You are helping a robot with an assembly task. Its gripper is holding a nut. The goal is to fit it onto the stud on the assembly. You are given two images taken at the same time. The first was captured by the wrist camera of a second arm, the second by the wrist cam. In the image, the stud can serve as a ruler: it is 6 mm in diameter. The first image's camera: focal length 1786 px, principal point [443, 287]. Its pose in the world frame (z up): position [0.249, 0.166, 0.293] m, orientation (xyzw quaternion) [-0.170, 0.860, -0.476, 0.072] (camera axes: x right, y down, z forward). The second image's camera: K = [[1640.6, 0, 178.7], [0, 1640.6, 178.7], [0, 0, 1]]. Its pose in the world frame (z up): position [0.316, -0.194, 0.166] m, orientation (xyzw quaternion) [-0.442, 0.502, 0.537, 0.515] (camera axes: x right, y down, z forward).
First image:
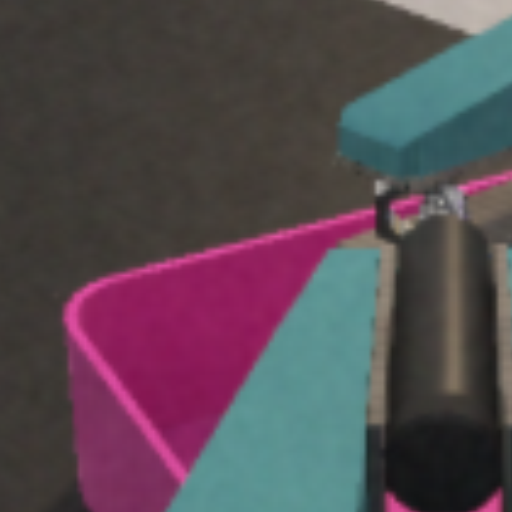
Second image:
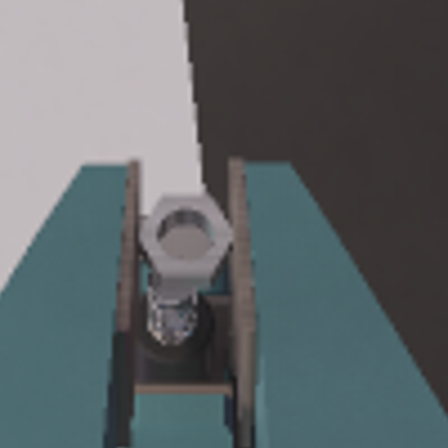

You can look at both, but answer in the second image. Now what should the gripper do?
Shift the nut 0.14 cm left and 0.35 cm closer to the camera. Then slide it straight on.
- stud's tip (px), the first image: [444, 205]
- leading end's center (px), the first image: [415, 216]
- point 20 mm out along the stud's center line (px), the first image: [444, 147]
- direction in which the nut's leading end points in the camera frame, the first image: [0.00, 0.43, -0.91]
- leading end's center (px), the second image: [186, 251]
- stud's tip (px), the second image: [172, 280]
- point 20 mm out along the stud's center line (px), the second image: [173, 215]
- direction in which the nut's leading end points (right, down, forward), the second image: [0.00, 0.39, 0.92]
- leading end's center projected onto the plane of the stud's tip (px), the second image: [186, 251]
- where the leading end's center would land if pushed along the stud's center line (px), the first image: [415, 216]
